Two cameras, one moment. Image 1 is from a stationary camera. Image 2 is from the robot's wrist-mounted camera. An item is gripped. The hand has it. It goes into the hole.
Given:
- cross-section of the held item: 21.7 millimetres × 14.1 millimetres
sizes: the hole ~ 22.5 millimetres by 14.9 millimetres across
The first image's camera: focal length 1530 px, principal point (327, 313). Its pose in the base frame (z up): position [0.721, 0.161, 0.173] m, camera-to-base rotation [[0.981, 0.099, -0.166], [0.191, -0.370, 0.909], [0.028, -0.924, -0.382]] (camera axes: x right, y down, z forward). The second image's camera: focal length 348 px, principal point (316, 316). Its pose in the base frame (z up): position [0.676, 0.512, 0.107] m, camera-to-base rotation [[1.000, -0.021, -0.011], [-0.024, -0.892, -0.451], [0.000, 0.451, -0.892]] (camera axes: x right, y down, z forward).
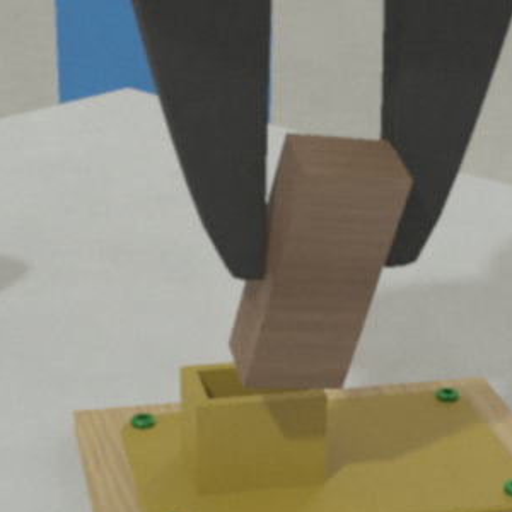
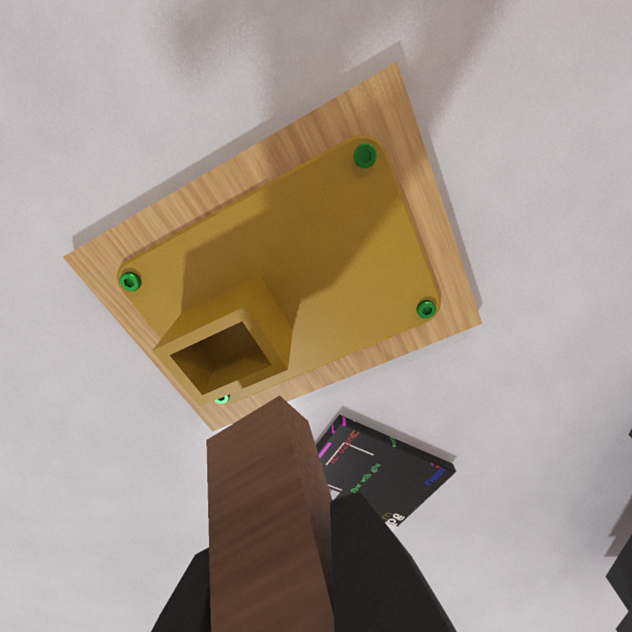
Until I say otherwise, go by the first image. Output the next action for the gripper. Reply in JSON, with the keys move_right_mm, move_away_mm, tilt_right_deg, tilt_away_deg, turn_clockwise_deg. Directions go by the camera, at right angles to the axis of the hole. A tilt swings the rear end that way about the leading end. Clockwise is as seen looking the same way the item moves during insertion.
{"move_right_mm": -6.9, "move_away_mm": 16.1, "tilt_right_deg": -13, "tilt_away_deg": 13, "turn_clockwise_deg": 4}
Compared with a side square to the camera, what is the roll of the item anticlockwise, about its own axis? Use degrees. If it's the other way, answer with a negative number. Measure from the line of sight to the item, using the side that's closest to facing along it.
+25
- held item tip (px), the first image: (284, 367)
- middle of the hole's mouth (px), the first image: (252, 380)
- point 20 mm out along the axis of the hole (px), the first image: (253, 296)
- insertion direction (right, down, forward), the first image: [-0.03, 0.92, 0.38]
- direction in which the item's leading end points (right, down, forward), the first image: [-0.25, 0.79, 0.56]
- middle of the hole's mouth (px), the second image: (221, 360)
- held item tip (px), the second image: (259, 429)
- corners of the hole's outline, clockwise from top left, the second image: (169, 355), (242, 321), (272, 365), (202, 395)
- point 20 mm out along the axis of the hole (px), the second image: (198, 413)
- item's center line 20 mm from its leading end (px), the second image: (272, 508)
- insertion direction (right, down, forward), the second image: [0.00, -0.45, 0.89]
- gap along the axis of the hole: 10.7 mm
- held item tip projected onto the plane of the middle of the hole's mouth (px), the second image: (264, 401)
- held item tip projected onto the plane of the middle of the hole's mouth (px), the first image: (284, 413)
